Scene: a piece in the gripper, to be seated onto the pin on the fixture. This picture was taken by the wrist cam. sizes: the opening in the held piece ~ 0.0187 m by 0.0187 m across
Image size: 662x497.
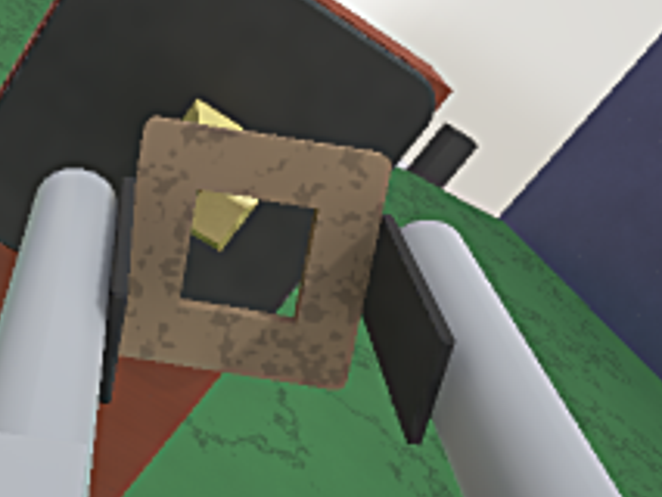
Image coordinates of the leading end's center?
(246, 251)

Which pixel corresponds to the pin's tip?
(212, 214)

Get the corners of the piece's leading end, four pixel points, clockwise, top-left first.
(146, 114), (388, 153), (340, 382), (110, 345)

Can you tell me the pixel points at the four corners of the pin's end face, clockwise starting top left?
(206, 183), (245, 208), (218, 243), (179, 220)

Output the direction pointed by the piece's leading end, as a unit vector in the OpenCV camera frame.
[0.04, -0.20, 0.98]

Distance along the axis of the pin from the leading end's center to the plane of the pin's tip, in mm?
7.0 mm

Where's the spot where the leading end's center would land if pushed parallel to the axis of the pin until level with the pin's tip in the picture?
(243, 232)

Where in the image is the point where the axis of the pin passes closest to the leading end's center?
(214, 232)

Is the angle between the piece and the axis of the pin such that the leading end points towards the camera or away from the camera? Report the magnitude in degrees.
away, 14°

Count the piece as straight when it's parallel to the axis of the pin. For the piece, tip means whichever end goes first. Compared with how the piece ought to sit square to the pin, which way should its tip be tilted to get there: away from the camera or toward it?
Toward it

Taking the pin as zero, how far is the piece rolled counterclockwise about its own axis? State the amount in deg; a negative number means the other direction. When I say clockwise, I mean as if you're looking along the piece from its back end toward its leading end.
24

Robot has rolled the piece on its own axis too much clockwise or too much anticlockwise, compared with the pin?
anticlockwise

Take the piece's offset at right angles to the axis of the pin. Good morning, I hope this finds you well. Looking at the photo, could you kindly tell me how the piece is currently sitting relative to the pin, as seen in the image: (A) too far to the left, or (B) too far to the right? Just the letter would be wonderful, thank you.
B

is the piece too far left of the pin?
no

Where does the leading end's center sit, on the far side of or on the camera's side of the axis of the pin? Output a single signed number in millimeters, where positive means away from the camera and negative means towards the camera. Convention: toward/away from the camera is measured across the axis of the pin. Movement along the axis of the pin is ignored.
4.1

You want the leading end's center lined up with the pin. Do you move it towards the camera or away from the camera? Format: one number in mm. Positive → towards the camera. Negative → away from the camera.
4.1
